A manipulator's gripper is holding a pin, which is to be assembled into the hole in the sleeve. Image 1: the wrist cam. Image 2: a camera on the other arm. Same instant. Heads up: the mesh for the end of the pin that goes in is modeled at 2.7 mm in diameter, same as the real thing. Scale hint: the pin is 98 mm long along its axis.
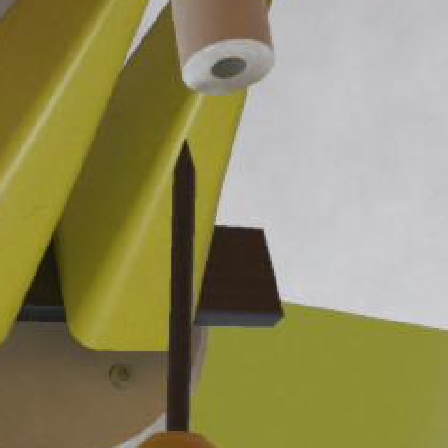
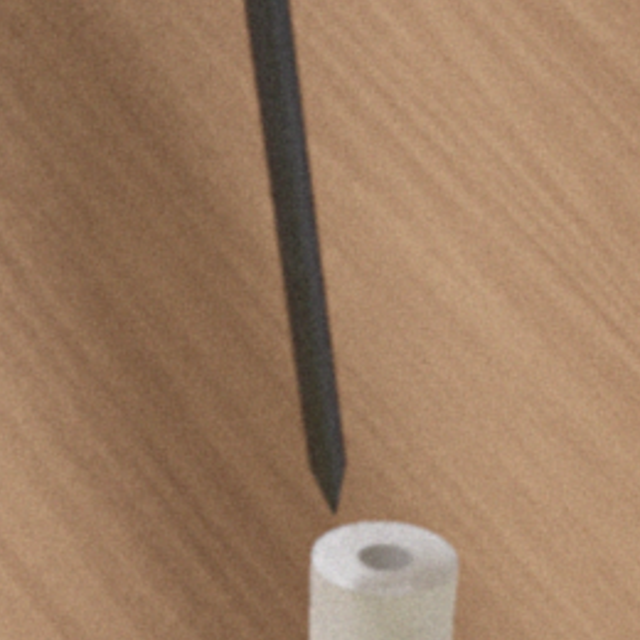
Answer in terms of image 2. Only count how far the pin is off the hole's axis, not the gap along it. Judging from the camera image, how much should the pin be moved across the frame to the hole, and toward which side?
3.8 mm toward the right

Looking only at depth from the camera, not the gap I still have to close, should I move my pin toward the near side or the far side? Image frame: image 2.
Toward the far side.

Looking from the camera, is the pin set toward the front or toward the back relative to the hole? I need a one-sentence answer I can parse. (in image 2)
It is set toward the front.

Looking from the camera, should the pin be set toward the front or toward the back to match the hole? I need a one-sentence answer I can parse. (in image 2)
It should be set toward the back.

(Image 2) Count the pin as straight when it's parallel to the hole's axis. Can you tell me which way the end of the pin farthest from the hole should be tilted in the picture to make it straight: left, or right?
Right

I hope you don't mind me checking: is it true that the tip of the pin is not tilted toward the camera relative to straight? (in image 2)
Yes

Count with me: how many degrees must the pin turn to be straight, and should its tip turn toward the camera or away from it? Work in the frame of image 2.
4 degrees, toward the camera.
